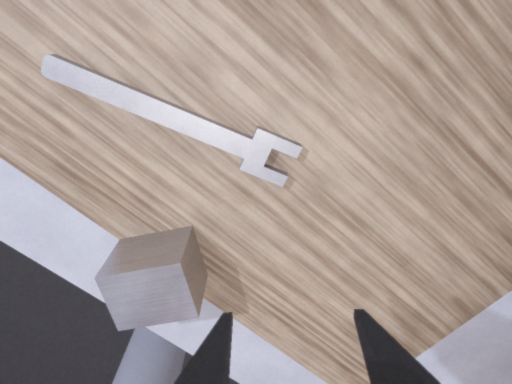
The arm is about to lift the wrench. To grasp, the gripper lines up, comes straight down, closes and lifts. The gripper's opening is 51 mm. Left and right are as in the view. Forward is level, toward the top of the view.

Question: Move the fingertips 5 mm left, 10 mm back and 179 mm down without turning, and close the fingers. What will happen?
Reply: It slips out as the fingers close.

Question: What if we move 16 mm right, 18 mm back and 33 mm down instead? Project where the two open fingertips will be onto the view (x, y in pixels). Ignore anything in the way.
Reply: (267, 300) and (366, 297)

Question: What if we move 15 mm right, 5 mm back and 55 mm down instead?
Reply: (265, 254) and (356, 251)

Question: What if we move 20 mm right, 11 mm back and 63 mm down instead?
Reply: (275, 255) and (362, 252)

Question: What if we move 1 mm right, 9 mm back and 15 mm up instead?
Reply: (233, 359) and (363, 356)
